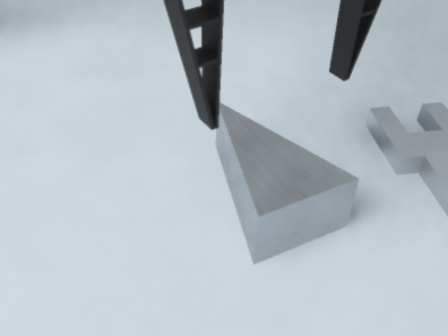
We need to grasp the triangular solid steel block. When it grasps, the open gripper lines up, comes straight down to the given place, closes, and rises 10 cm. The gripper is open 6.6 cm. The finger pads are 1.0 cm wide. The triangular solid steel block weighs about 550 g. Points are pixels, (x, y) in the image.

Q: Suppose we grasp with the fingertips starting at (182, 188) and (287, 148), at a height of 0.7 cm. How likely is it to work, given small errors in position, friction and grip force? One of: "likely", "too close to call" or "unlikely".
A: too close to call
